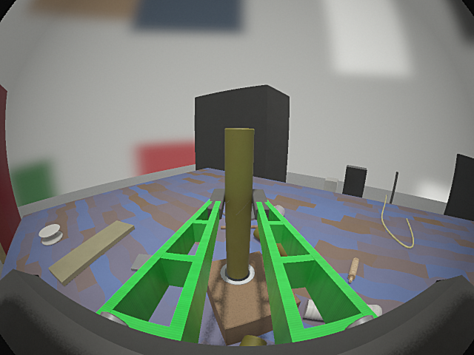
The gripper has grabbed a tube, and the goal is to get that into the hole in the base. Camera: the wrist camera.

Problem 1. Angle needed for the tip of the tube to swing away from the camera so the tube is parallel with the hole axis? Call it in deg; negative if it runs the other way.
0
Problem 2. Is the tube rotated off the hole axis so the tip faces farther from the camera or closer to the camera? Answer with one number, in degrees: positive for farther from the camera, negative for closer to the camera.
0
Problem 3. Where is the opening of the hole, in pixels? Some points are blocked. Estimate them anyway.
[237, 272]
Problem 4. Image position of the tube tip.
[237, 271]
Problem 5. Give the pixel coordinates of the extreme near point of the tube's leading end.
[237, 279]
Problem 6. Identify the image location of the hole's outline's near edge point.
[237, 280]
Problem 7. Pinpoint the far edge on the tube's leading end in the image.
[237, 264]
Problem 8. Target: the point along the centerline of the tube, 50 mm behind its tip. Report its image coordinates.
[238, 223]
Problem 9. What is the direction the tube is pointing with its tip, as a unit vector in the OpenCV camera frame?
[-0.01, 0.97, 0.26]
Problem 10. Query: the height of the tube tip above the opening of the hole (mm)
1 mm
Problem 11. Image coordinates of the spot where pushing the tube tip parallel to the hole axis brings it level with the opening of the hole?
[237, 272]
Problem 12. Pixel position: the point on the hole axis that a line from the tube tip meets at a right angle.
[237, 271]
